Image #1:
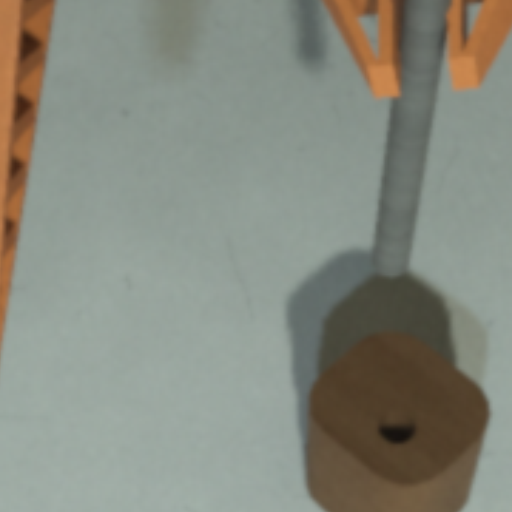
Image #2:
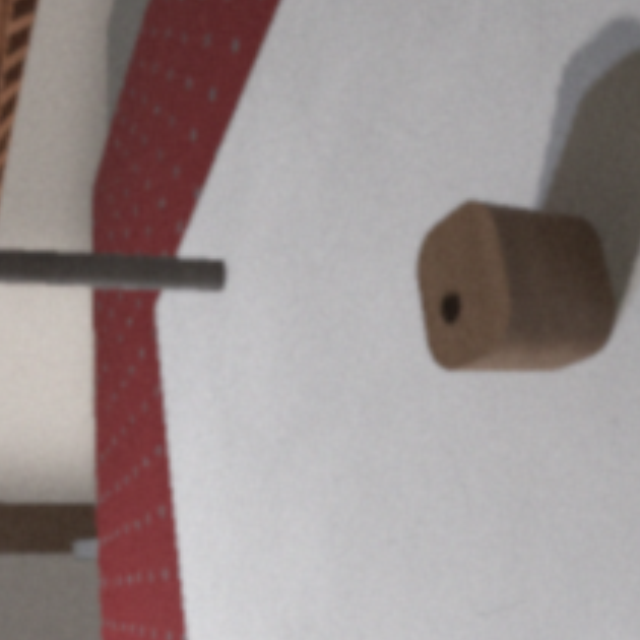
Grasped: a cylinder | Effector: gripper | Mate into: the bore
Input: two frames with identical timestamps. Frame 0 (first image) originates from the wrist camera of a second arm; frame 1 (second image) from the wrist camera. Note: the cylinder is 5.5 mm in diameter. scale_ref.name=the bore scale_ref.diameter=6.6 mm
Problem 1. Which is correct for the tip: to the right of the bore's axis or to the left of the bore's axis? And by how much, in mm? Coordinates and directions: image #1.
left, 4.5 mm
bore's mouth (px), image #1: x=396, y=427
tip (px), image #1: x=390, y=261
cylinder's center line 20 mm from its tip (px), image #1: x=404, y=165
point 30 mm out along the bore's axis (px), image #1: x=412, y=323
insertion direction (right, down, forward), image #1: [-0.03, 0.46, 0.89]
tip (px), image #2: x=221, y=275
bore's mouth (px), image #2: x=450, y=306
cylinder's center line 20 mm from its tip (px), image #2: x=99, y=270
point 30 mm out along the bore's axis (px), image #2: x=302, y=298
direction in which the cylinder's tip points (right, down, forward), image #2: [0.96, 0.03, 0.27]
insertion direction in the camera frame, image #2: [0.97, 0.05, 0.26]
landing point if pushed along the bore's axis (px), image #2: x=441, y=290
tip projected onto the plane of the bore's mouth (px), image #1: x=371, y=420
